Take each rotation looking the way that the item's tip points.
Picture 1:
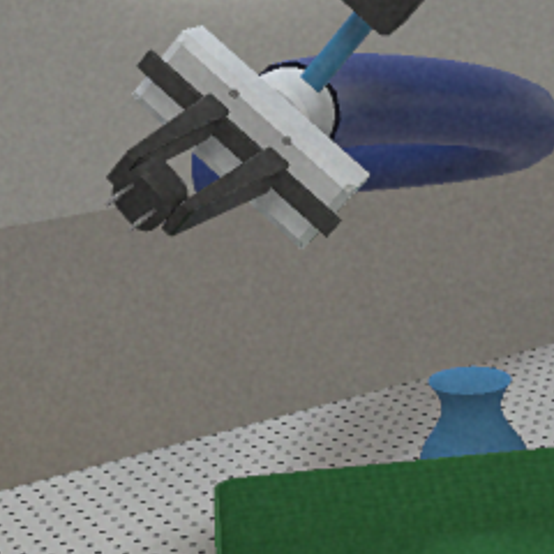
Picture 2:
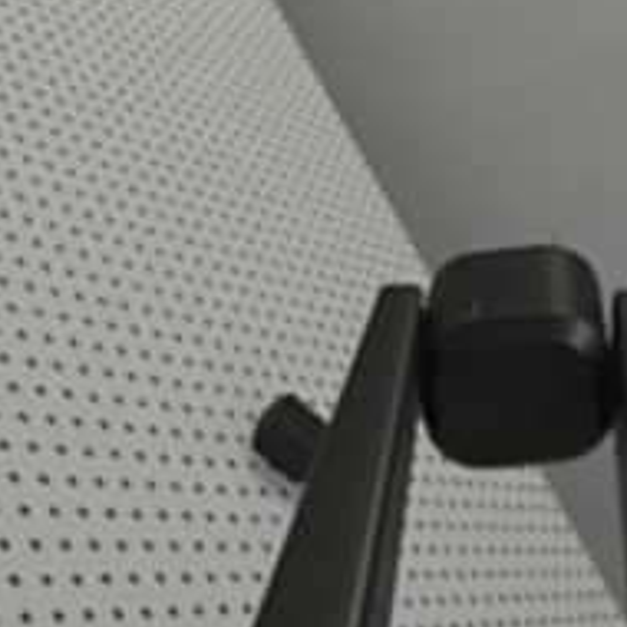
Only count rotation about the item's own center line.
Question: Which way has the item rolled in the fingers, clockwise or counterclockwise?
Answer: Counterclockwise
